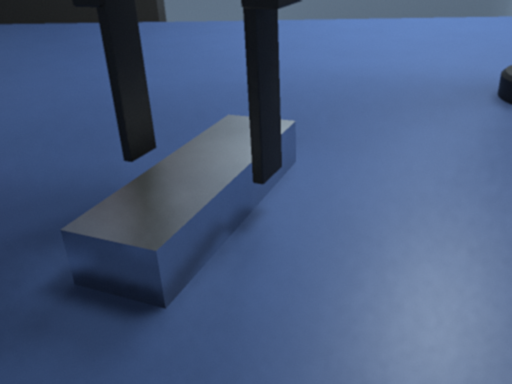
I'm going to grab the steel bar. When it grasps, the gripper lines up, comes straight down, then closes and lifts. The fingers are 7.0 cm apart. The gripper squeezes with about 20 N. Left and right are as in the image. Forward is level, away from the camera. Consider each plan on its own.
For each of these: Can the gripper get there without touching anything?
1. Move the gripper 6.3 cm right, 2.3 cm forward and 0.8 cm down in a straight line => No.
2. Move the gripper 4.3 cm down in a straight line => No.
